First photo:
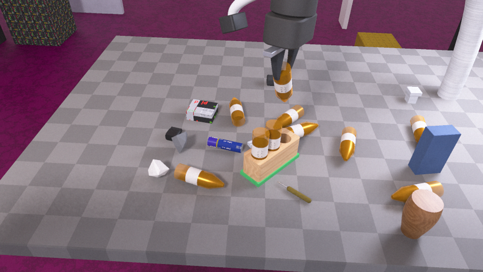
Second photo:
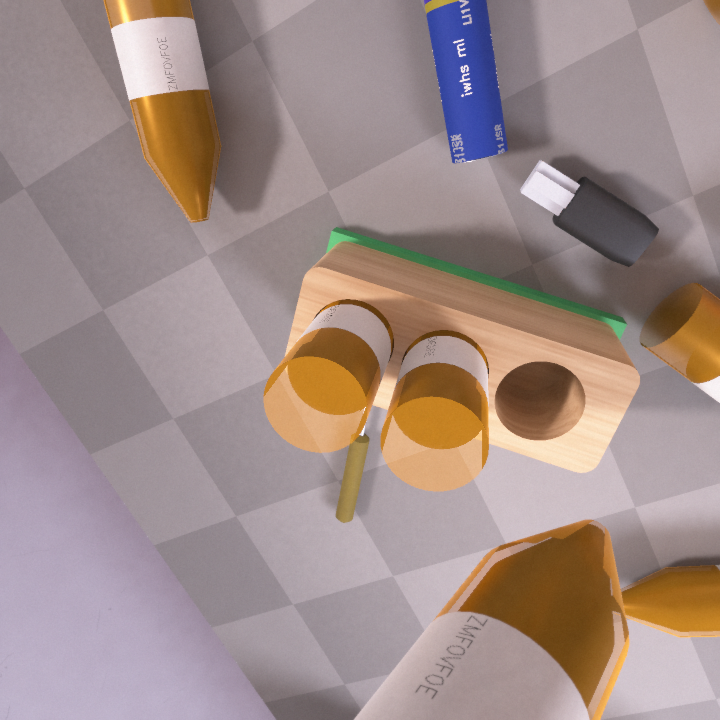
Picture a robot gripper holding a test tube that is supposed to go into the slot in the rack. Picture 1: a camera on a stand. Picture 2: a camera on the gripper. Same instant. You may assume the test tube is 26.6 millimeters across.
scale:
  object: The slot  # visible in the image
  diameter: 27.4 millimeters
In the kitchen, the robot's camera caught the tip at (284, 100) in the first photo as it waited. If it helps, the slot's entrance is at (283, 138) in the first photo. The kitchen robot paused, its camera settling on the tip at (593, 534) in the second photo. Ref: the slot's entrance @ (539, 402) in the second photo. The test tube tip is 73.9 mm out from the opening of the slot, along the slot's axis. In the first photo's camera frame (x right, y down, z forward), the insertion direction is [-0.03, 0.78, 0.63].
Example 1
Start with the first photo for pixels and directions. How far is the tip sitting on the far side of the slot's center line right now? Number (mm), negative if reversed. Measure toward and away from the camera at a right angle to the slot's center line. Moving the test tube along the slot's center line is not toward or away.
6
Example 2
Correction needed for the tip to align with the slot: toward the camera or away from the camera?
Toward
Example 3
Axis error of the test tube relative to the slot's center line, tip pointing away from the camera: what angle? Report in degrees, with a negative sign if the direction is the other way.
25.8
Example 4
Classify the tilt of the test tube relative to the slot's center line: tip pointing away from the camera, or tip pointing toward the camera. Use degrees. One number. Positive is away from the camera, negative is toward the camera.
25.8
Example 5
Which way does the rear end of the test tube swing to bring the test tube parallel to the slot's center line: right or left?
Right
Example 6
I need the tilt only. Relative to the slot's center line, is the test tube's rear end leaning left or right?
Left
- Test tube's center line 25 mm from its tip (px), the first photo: (283, 92)
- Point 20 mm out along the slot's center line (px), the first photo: (284, 129)
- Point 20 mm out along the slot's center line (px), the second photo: (545, 433)
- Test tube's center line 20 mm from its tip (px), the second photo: (555, 597)
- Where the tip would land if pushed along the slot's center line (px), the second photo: (554, 381)
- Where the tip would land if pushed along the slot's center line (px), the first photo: (280, 135)
